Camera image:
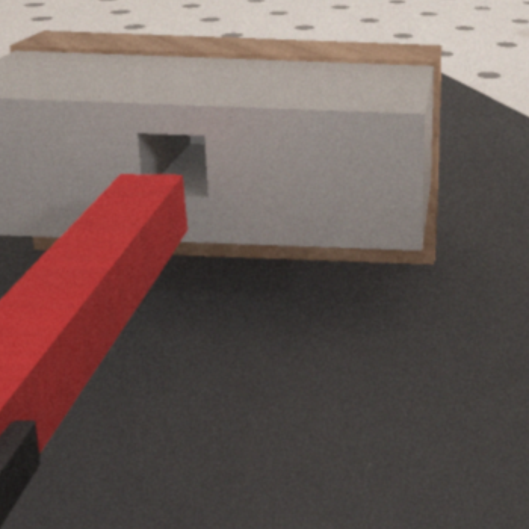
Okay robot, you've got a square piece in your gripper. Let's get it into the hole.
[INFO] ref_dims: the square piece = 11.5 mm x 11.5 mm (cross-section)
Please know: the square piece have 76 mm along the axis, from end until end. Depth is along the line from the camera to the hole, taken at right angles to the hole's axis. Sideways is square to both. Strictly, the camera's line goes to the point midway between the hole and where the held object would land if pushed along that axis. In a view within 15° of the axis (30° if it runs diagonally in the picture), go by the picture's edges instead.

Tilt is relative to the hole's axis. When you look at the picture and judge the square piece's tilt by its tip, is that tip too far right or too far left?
The tip is too far left.

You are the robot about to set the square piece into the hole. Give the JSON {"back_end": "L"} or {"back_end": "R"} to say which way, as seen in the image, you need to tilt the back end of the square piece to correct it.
{"back_end": "L"}

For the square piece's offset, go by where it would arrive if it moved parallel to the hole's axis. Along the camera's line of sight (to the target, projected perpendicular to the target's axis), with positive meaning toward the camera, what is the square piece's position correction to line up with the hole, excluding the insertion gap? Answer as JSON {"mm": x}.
{"mm": 3}
